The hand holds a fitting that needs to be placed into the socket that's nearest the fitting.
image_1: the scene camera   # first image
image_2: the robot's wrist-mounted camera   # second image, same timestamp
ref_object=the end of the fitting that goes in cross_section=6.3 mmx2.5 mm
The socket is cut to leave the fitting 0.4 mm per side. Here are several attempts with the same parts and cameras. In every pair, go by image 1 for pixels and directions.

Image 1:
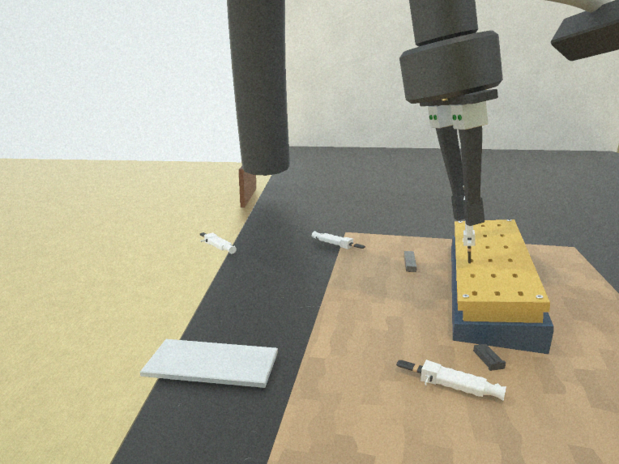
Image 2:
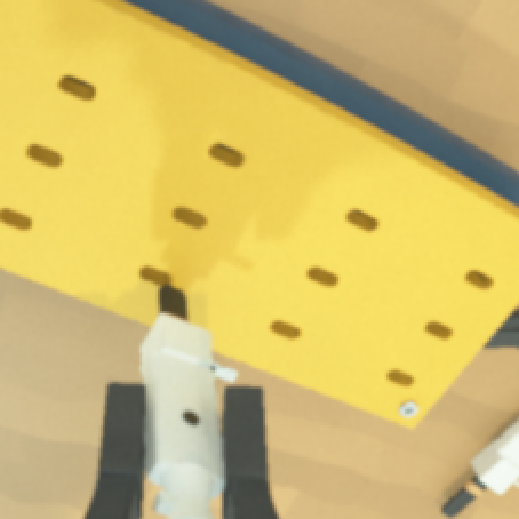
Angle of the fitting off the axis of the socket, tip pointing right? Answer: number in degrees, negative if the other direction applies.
0
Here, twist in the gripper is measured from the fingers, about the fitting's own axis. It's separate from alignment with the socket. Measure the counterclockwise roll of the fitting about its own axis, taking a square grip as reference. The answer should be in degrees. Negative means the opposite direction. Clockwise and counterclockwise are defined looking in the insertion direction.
-26
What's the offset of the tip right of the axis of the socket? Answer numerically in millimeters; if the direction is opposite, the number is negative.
-1.2
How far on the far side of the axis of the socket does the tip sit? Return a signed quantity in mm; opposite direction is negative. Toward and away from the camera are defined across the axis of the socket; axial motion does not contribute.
-4.4
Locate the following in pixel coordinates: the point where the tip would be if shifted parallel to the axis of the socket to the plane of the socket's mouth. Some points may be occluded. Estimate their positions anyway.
(469, 262)

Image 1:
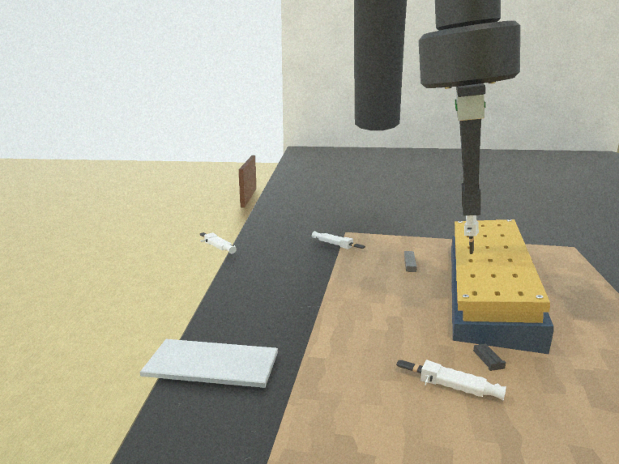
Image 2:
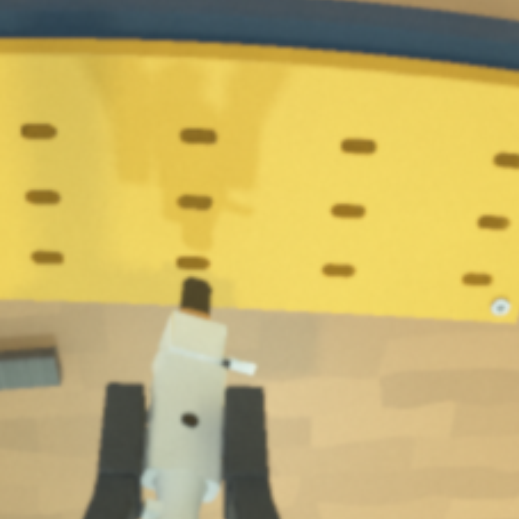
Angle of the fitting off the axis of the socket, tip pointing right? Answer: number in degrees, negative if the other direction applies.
0
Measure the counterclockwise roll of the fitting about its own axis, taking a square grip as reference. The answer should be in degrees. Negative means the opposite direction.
-16
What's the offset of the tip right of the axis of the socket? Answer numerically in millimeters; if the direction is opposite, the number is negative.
0.5
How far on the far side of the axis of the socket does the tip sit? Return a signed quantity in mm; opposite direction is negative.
-1.2
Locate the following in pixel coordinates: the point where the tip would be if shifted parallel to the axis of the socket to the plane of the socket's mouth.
(471, 261)

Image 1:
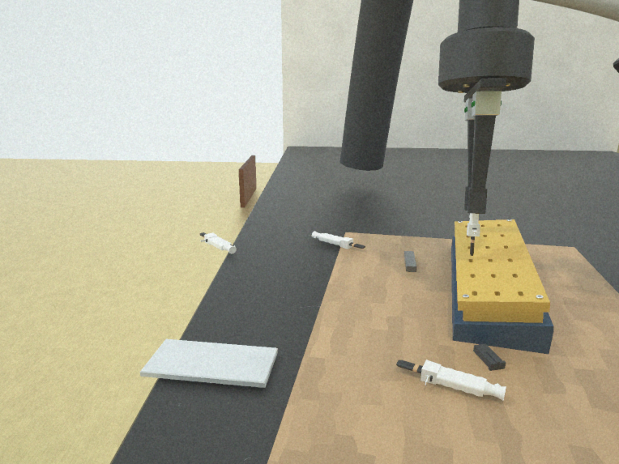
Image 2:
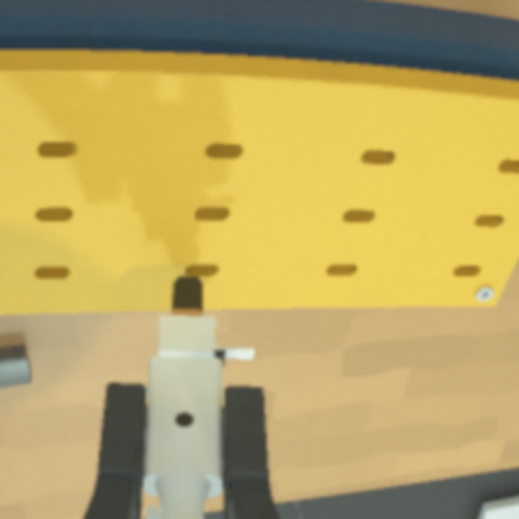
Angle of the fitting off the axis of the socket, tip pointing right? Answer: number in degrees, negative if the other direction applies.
-4
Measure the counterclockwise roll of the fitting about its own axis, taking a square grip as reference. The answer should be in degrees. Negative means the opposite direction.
0
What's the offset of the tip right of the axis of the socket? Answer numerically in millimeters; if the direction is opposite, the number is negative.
0.5
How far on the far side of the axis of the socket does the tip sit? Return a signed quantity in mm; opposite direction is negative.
3.4
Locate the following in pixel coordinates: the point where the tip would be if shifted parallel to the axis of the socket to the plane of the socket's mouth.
(471, 259)

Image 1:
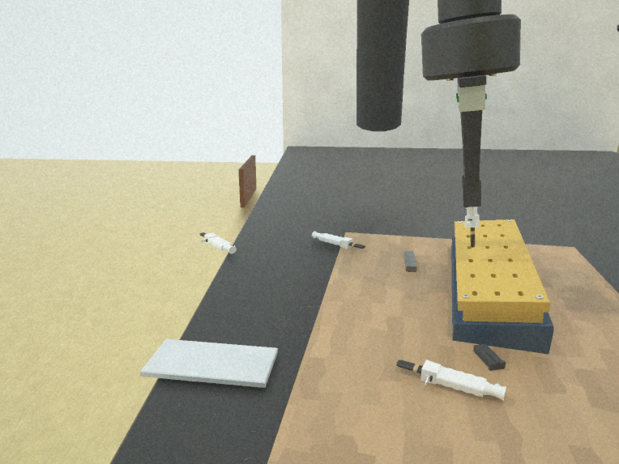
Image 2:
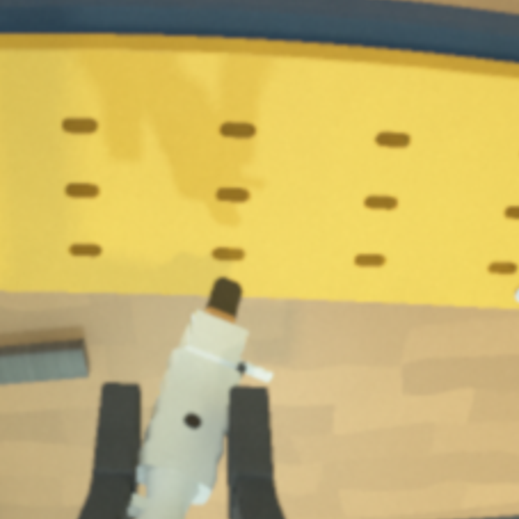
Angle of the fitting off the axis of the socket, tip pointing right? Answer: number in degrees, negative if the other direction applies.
1
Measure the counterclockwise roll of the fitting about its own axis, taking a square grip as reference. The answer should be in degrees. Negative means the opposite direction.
-18
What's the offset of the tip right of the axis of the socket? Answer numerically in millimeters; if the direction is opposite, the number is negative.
1.7
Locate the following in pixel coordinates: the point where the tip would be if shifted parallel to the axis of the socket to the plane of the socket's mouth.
(473, 260)

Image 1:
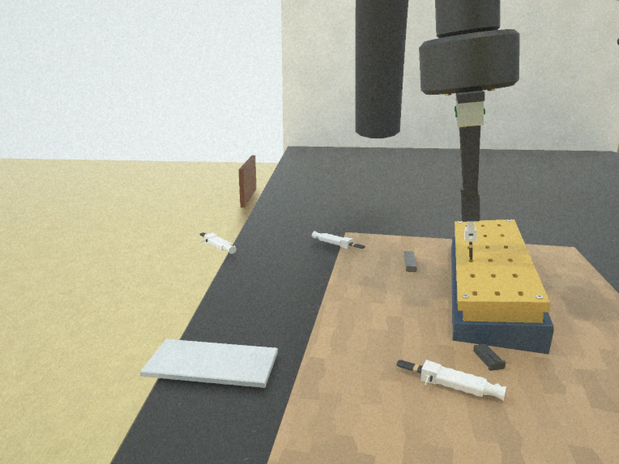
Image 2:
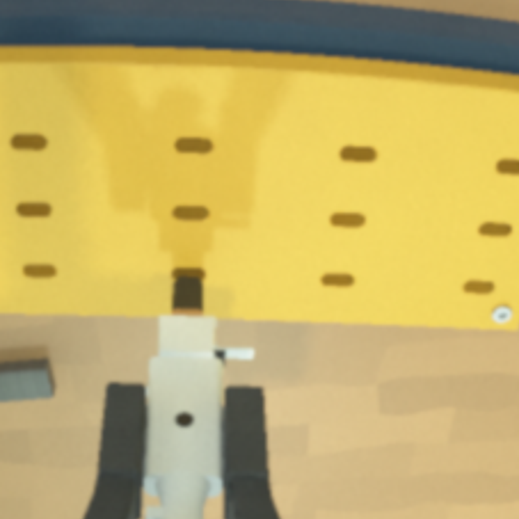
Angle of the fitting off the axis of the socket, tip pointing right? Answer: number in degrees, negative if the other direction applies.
0
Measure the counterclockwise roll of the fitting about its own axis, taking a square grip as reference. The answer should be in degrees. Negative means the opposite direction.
0
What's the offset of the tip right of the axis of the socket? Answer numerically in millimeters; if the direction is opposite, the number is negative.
0.0
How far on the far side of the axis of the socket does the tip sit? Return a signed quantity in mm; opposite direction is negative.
0.0
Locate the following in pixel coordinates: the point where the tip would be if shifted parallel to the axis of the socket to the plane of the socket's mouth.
(471, 260)

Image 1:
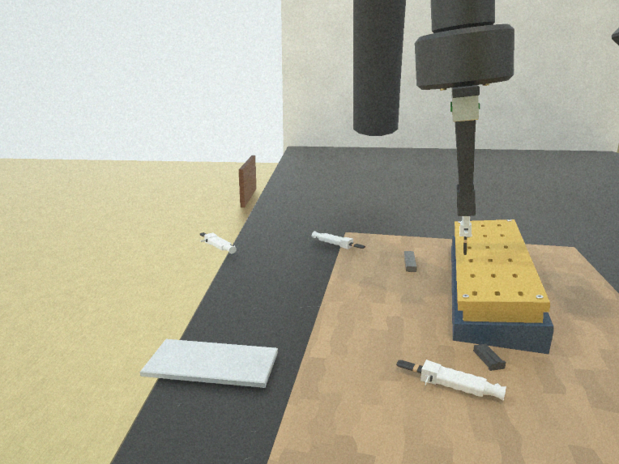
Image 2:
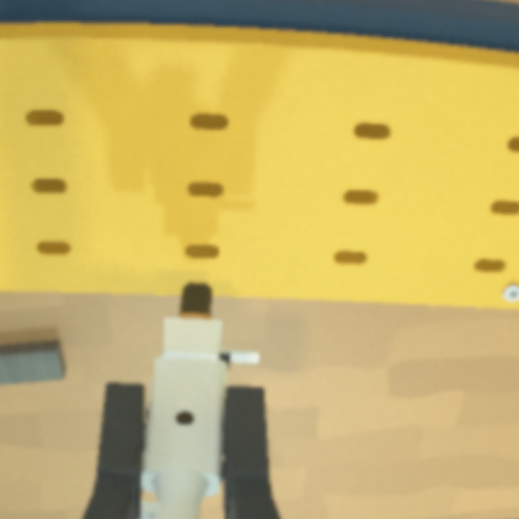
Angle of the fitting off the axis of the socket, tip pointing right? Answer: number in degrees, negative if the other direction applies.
-2
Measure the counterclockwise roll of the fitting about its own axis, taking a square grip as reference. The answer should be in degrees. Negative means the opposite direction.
0
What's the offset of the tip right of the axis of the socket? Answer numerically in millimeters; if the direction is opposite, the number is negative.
-4.6
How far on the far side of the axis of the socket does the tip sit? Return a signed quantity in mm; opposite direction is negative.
0.6
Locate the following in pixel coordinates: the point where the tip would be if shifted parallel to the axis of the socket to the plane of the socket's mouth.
(465, 260)
